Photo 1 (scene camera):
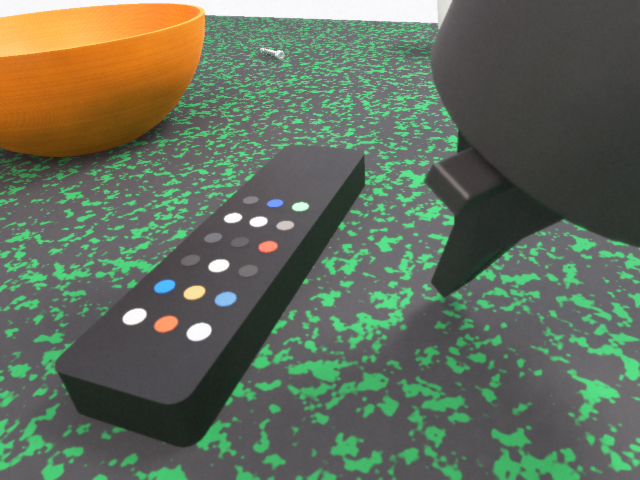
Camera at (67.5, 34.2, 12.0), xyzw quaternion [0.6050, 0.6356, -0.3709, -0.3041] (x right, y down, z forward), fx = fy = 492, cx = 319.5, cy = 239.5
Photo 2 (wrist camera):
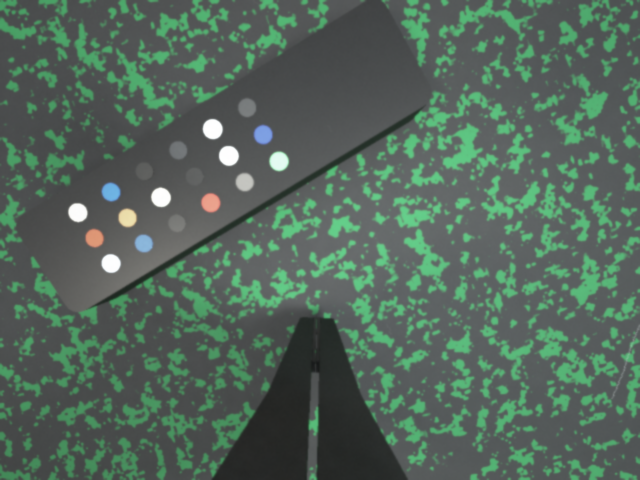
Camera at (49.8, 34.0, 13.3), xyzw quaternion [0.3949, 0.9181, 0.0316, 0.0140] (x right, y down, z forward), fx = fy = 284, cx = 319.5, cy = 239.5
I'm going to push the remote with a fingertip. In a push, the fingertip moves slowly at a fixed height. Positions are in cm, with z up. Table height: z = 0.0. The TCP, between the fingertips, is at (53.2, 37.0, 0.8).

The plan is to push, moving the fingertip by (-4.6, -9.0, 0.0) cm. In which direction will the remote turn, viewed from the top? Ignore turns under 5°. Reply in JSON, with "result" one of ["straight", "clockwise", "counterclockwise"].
{"result": "counterclockwise"}
